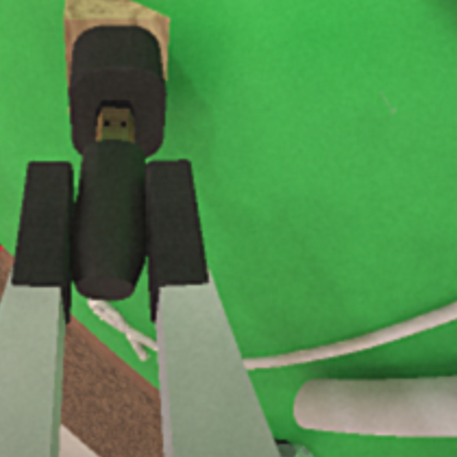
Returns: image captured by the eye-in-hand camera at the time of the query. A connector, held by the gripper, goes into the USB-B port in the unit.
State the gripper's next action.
Swing the connector's tail end 3° to the right and 3° further from the camera, pivoting on its tip. Shift the connector 1.6 mm nearer to the camera. Then push it straight in.
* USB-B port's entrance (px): [115, 113]

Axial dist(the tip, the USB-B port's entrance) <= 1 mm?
yes
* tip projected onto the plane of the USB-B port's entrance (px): [116, 118]
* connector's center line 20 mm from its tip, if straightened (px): [117, 186]
